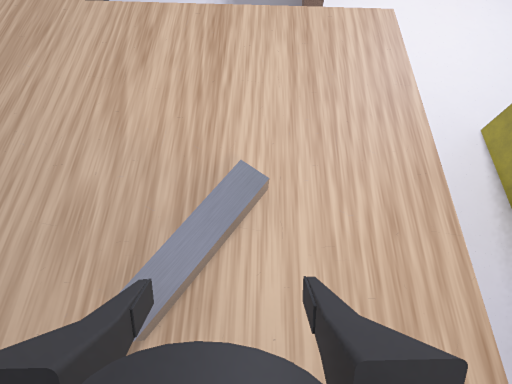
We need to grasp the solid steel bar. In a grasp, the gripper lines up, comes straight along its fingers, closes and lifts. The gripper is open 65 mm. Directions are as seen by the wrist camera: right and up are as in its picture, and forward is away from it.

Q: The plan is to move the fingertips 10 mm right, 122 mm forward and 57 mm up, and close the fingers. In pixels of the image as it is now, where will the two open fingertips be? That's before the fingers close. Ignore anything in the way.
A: (215, 175) and (290, 174)

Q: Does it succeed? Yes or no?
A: No

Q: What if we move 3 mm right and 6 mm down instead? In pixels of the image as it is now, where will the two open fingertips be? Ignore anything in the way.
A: (160, 305) and (309, 302)

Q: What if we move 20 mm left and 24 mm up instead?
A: (106, 234) and (256, 232)

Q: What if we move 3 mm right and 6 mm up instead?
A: (159, 276) and (309, 273)

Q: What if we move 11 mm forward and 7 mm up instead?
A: (162, 268) and (299, 266)

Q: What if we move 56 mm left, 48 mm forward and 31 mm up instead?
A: (88, 211) and (196, 210)

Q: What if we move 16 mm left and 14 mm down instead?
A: (115, 322) and (265, 319)

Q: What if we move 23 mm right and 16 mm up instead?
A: (205, 254) and (354, 252)
